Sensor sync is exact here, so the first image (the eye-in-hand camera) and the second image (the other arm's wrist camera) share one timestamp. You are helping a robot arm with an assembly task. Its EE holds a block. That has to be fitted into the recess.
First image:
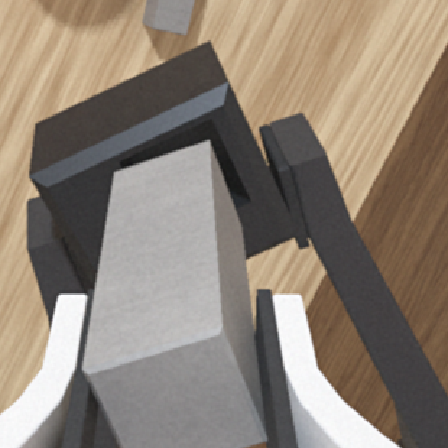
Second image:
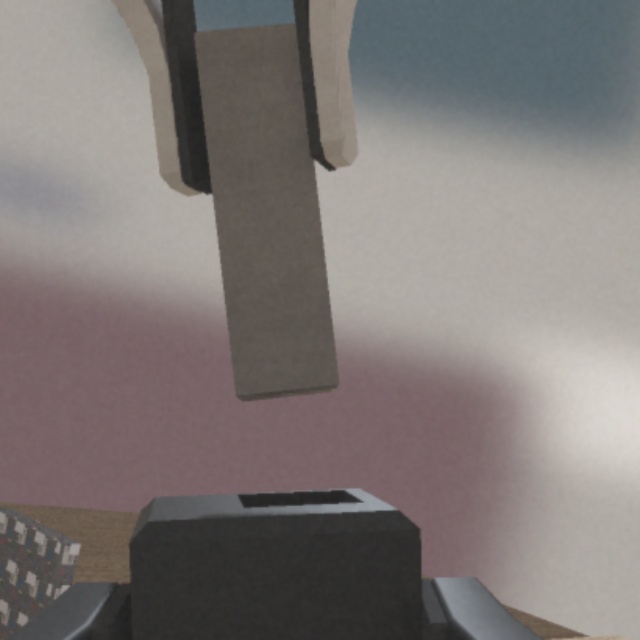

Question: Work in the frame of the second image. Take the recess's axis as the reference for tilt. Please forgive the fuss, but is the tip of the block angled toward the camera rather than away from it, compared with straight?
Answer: Yes
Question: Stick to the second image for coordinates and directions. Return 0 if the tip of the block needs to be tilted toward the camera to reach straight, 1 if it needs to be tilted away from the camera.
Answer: 1
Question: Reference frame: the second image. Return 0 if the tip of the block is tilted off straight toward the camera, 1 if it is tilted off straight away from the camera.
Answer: 0
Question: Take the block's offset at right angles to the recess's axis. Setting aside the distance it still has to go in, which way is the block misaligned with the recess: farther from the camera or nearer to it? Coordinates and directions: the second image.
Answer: Farther
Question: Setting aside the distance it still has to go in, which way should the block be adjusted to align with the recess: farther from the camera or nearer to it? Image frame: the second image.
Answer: Nearer
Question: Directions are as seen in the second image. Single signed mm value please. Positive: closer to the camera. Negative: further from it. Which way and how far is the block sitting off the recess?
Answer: -5.1
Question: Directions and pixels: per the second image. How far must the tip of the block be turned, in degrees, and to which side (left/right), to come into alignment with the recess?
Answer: 5.0 degrees, left
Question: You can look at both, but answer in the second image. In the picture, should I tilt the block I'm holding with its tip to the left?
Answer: Yes
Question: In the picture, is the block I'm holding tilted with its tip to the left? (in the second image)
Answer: No
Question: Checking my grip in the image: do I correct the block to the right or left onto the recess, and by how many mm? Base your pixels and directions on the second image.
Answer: Right, 1.3 mm
